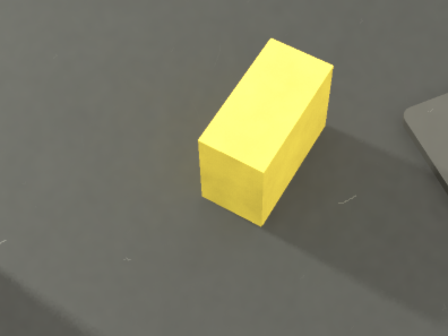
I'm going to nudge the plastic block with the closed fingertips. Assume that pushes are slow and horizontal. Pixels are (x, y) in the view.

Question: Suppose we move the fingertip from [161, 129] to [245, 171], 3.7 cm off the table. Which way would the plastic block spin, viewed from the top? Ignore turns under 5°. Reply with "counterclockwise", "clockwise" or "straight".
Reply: counterclockwise
